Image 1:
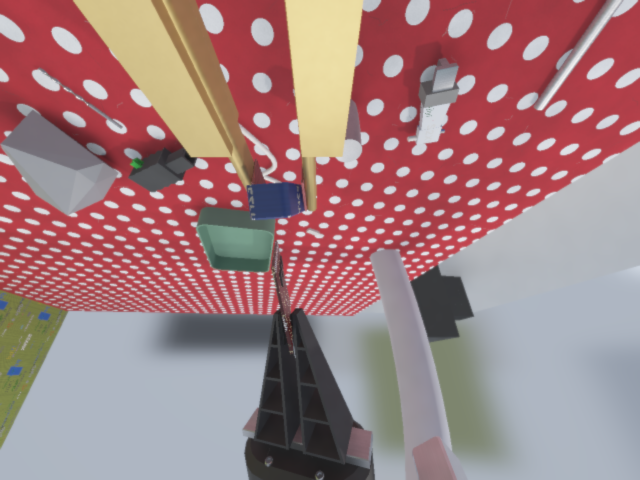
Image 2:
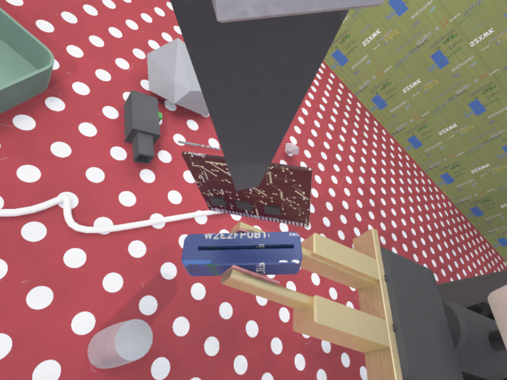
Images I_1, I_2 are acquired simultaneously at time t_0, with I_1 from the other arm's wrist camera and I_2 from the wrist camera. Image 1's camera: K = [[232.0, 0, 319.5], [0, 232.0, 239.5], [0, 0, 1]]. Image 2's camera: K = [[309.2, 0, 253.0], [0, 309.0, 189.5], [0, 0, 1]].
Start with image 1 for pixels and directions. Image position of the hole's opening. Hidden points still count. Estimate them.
(285,213)
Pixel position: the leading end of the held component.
(274,251)
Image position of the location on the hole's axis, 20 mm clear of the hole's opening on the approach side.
(288,246)
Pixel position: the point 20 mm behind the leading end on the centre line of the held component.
(281,282)
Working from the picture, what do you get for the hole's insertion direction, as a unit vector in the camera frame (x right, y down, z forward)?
[-0.07, -0.98, -0.19]
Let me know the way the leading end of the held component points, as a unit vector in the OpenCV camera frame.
[-0.15, -0.95, -0.26]
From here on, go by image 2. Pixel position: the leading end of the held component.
(257,217)
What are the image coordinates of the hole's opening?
(245,247)
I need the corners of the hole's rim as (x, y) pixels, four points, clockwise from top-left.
(198,246), (293,244), (293,247), (197,250)
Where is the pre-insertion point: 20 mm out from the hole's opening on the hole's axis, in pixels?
(243,229)
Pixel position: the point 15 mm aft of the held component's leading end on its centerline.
(254,203)
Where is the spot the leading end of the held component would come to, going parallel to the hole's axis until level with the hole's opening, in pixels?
(259,236)
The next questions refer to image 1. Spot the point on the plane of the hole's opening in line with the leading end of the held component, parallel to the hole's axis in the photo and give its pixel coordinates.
(270,215)
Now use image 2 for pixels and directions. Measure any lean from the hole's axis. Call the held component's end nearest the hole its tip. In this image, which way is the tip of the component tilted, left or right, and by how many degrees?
Right, 5 degrees
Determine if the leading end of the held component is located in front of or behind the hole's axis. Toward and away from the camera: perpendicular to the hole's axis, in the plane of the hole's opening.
behind
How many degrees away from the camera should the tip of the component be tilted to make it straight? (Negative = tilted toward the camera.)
-4°
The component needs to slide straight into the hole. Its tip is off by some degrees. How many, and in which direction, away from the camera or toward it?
4 degrees, away from the camera.
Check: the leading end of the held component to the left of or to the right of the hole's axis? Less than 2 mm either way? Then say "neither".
right
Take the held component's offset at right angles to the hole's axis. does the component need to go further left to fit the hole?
yes
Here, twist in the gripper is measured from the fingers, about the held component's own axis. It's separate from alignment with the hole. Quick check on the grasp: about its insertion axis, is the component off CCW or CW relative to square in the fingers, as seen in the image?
CW
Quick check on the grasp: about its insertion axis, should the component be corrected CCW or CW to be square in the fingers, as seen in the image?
CCW
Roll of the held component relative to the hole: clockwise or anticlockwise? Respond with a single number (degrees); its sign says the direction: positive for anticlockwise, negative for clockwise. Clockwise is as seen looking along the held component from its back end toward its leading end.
-15
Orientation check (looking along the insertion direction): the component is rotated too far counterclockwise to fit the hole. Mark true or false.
False
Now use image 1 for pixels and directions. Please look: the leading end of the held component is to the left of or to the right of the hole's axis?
left
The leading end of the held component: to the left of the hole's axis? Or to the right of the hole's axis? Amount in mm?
9 mm left
